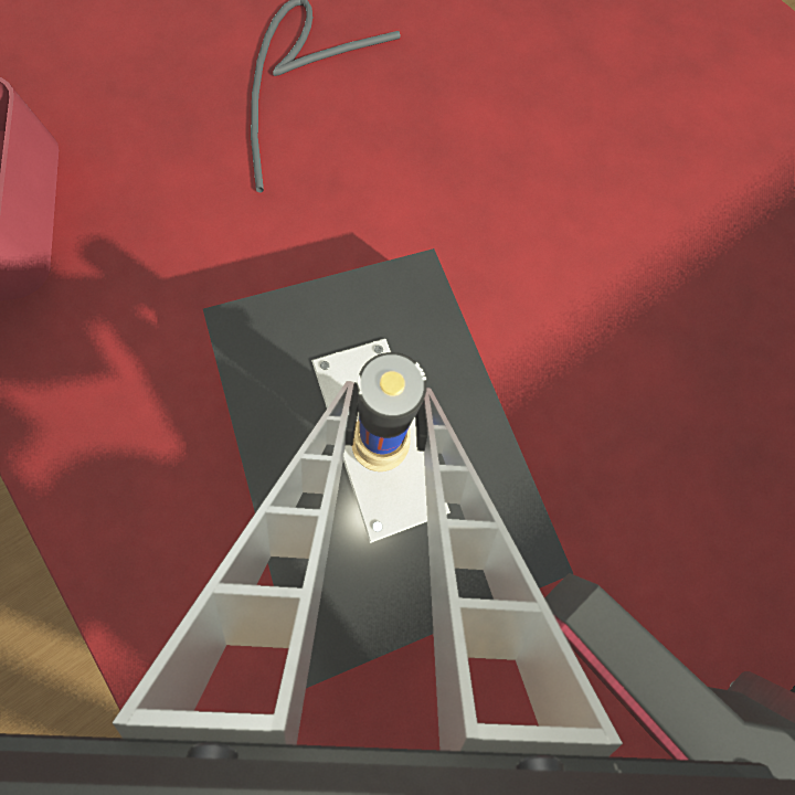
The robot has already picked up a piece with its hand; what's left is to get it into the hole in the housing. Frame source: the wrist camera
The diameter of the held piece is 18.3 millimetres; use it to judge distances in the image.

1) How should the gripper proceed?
It's lined up and straight, so guide it straight in.

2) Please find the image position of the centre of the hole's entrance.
(382, 432)

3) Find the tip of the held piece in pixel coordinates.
(382, 432)

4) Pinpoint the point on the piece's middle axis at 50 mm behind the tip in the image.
(388, 399)

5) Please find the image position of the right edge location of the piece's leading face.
(404, 432)

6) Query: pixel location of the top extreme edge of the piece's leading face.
(382, 410)

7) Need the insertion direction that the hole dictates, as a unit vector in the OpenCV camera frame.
[-0.08, 0.28, 0.96]

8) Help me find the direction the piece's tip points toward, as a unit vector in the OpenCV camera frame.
[-0.08, 0.27, 0.96]

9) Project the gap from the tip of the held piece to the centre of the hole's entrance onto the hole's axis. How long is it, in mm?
Can't tell exactly when looking along the axis: about 0 to 13 mm. A look from the side would settle it.

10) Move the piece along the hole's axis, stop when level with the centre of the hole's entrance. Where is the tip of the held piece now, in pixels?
(381, 433)

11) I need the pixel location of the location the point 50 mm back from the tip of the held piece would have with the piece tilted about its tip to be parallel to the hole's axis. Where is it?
(388, 399)
